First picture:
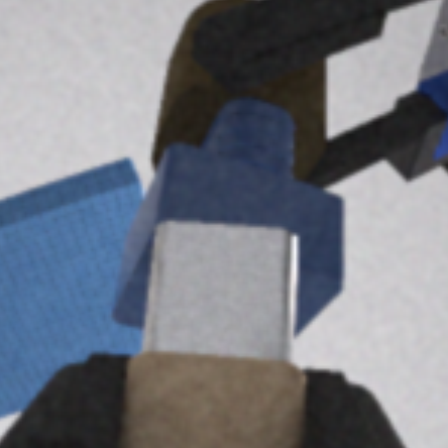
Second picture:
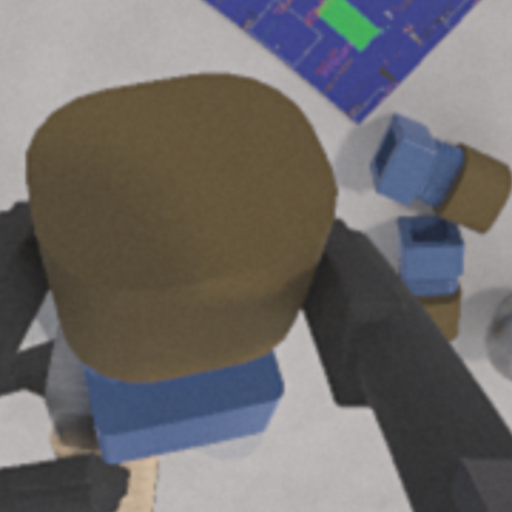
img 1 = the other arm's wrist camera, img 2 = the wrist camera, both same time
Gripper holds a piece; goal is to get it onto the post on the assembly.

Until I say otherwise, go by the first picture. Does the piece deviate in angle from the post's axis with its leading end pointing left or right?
left

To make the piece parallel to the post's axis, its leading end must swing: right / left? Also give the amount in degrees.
right, 2 deg

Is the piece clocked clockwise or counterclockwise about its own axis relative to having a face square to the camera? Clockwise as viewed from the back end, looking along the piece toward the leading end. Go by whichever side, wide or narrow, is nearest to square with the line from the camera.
counterclockwise

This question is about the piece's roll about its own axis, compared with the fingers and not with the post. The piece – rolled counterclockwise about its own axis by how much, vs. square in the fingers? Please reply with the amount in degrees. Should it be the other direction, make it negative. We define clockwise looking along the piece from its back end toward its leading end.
16

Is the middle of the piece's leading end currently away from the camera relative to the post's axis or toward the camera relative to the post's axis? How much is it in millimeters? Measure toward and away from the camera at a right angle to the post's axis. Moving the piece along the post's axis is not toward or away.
away, 12.8 mm

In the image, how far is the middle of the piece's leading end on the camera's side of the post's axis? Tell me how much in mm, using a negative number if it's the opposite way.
-12.8

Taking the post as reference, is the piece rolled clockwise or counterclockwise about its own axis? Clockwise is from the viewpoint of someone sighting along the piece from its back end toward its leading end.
counterclockwise

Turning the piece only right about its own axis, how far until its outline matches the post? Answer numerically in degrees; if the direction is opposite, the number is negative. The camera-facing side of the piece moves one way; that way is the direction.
-19
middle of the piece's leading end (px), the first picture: (220, 304)
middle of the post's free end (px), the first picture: (223, 264)
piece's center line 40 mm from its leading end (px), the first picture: (238, 128)
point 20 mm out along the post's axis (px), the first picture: (228, 163)
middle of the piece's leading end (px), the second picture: (170, 371)
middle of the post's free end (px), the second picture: (101, 367)
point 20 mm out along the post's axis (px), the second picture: (94, 314)
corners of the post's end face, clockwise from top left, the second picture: (59, 317), (158, 326), (147, 420), (41, 409)
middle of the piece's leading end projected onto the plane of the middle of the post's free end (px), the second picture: (170, 373)
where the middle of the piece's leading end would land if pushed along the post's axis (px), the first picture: (220, 309)

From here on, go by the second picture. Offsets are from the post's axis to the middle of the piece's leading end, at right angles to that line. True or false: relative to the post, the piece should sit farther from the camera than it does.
True

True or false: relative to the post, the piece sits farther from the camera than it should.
False
